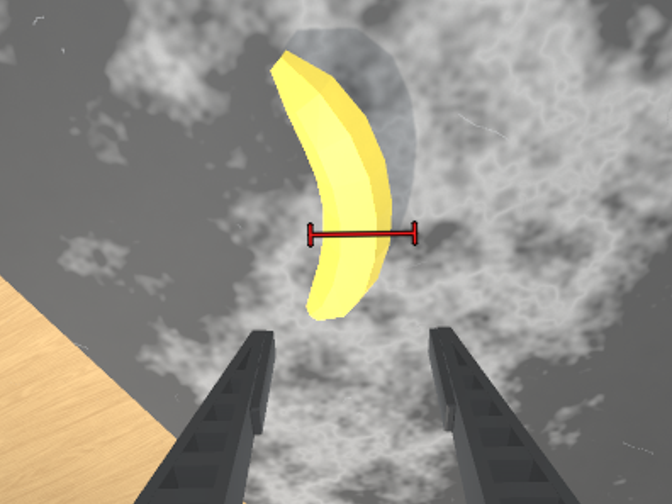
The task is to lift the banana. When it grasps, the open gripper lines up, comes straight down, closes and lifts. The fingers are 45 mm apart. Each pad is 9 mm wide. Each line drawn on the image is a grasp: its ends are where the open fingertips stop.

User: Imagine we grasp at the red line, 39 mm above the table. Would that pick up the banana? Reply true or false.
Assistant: false
